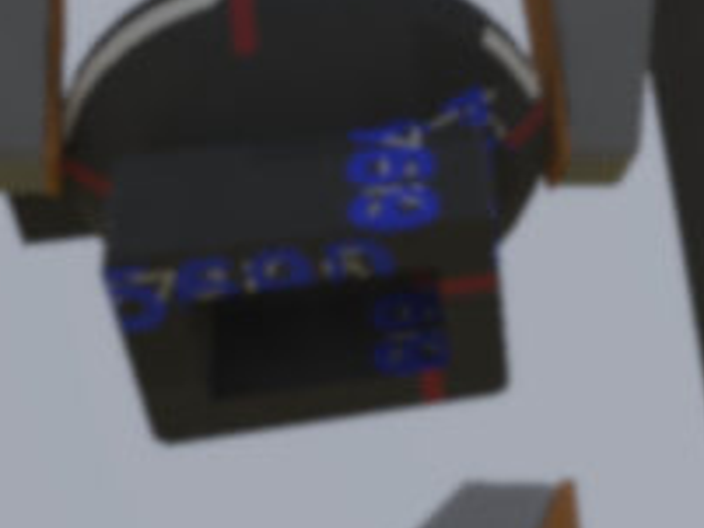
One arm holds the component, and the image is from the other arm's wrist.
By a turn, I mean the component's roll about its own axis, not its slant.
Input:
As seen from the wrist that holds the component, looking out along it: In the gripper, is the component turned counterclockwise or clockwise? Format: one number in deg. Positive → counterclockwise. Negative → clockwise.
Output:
-11
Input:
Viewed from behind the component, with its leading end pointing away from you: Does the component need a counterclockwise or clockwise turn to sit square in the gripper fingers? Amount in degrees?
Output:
Counterclockwise, 11 deg
